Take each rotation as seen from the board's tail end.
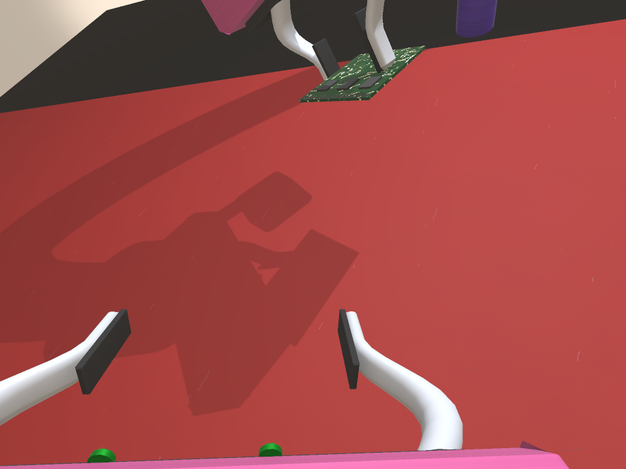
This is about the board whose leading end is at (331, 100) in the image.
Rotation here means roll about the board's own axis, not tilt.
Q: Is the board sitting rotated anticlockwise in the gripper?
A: yes
